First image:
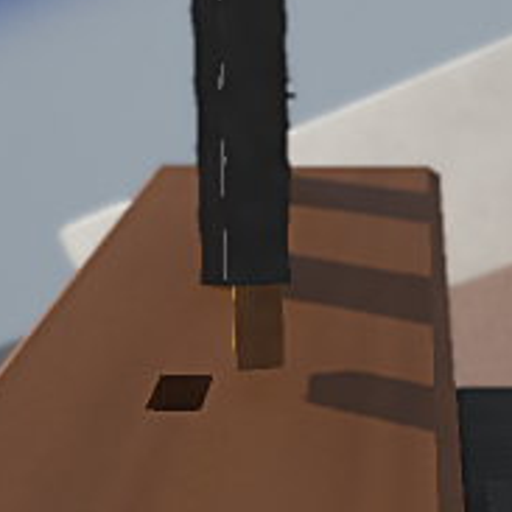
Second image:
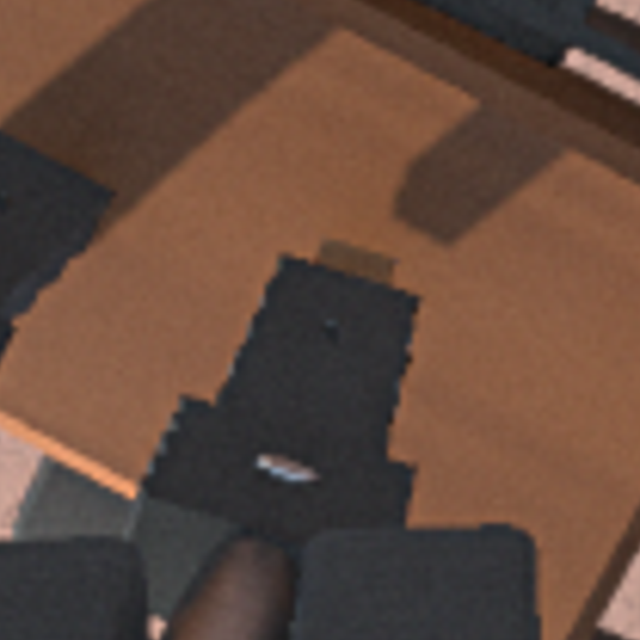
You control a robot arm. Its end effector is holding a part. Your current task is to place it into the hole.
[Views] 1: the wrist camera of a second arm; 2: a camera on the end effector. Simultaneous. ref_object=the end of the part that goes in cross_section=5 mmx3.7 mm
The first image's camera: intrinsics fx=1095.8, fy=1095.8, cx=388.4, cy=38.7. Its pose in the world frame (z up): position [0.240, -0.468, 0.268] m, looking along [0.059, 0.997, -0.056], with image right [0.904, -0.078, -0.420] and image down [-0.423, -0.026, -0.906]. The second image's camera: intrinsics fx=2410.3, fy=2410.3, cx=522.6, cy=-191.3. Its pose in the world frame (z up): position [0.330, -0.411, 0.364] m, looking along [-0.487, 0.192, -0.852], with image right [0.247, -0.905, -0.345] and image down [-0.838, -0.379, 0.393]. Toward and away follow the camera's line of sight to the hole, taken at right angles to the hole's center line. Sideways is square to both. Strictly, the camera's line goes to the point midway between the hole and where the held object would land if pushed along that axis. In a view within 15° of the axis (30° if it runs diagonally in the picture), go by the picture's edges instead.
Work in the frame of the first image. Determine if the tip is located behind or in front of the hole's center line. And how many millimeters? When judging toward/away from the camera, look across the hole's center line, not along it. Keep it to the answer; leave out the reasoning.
2.4 mm behind
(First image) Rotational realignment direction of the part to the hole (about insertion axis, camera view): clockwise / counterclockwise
clockwise
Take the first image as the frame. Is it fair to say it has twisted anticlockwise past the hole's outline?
Yes
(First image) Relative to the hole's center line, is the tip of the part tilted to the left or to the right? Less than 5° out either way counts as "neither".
neither
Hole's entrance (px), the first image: (180, 392)
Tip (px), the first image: (258, 353)
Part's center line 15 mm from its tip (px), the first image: (254, 173)
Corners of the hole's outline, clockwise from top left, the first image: (161, 374), (214, 374), (200, 411), (143, 410)
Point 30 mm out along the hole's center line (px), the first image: (163, 0)
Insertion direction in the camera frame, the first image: [0.00, 0.98, 0.19]
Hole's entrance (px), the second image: (363, 363)
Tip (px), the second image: (352, 273)
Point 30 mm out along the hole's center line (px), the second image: (289, 537)
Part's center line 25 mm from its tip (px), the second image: (310, 401)
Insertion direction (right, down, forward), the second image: [0.07, -0.08, 0.99]
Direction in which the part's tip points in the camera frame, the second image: [0.02, -0.09, 1.00]
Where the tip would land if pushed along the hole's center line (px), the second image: (355, 267)
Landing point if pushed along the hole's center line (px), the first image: (258, 370)
